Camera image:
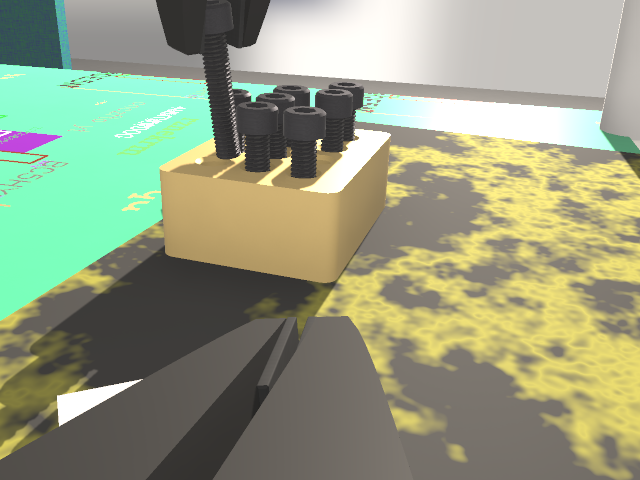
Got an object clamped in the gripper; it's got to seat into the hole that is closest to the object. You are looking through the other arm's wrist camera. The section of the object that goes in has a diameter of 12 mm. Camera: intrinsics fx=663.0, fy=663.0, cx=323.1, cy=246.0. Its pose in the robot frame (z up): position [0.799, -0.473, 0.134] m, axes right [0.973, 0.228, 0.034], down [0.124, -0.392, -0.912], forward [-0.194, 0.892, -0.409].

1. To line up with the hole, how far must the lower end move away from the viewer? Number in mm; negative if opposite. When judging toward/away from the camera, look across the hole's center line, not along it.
-2
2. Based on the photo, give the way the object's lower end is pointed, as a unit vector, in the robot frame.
[0.07, 0.11, -0.99]
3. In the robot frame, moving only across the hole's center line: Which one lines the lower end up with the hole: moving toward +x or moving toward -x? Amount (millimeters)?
6 mm -x
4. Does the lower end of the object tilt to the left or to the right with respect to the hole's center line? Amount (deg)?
6° right
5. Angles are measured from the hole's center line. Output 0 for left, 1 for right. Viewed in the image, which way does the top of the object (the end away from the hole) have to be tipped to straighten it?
1
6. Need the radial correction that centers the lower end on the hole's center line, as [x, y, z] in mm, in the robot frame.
[-6.0, -4.7, 0.0]
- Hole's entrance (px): [213, 160]
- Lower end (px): [228, 155]
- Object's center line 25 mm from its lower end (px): [221, 103]
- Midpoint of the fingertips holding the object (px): [212, 47]
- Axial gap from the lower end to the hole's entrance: 2 mm
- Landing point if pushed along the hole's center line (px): [229, 159]
